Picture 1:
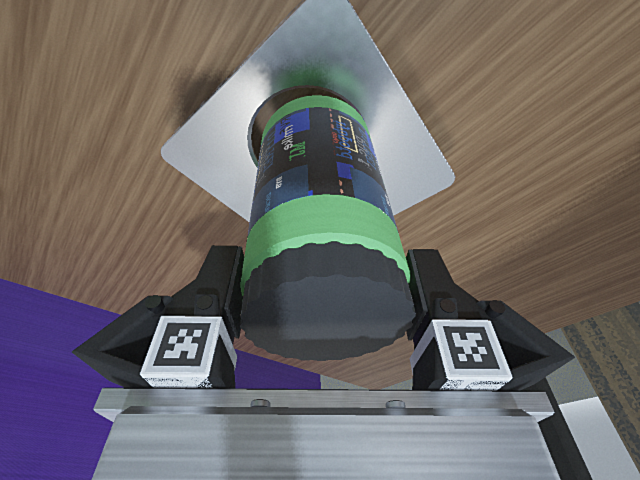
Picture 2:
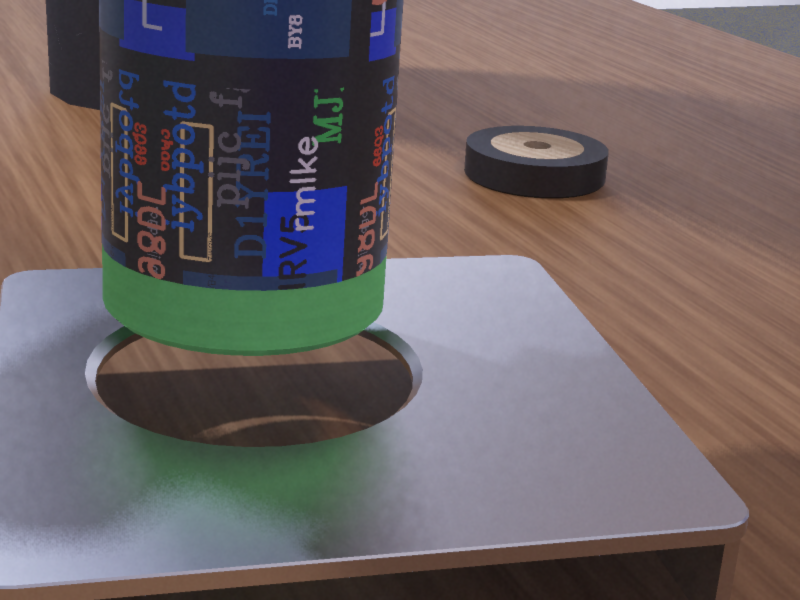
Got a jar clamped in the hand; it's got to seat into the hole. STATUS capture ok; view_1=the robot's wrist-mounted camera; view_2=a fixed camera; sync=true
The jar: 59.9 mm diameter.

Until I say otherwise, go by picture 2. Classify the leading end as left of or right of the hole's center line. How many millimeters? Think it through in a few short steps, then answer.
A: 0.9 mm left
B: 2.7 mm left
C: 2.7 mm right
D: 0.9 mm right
Leading end at [244, 305], hole at [256, 365]
Gap along the axis ≈ 10.8 mm
Pushed straight in, it lands at [244, 350]
Its miss has a component of 12.3 px left
Scale that way ≈ 4.64 px/mm
Offset = 12.3 / 4.64 = 2.7 mm
Answer: B
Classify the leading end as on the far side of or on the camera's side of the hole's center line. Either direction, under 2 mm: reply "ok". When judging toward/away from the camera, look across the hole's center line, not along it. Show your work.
Picture 2: leading end at [244, 305], hole at [256, 365]
Picture 1: leading end at [316, 147], hole at [308, 147]
Let g be the gap along the axis, d the offset away from picture 2's camera, and s the offset to the right in picture 2
s ≈ -2.7 mm
In picture 2 it looks 12.9 mm out along the axis: 0.9 g + 0.44 d = 12.9
In picture 1 it looks 4.4 mm across the axis (right is positive): 0.81 d + 0.58 s = 4.4
Solving: g = 10.7 mm, d = 7.4 mm
Answer: Far side
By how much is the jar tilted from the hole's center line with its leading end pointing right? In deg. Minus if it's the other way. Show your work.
Leading end at [244, 305]
50 mm back along its center line: [251, 75]
If it were straight, that would be at [246, 77]
The difference has a component of 4.1 px right
At about 4.97 px/mm, that's 4.1 / 4.97 = 0.8 mm
Its tail end leans asin(0.8 / 50) = 1° that way, so its leading end points left
Answer: -1
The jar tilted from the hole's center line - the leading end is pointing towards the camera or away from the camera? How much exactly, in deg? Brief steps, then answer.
If it were straight, the jar would be seen about 67° from end-on
It's seen about 69° from end-on
Its tail end leans 69 - 67 = 2° away from the camera, so its leading end points towards the camera
Answer: Towards, 2 degrees
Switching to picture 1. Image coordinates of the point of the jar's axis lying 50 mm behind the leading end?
[320, 207]
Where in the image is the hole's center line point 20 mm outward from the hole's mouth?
[307, 166]
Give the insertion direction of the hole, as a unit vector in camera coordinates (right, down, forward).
[0.00, -0.74, 0.67]
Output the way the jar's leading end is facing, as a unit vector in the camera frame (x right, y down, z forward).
[-0.04, -0.74, 0.68]
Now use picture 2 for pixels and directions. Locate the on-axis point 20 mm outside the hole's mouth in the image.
[257, 278]
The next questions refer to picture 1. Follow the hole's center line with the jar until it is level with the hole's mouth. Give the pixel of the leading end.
[316, 137]
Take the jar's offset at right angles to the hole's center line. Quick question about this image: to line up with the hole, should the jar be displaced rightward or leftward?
It should be displaced leftward.
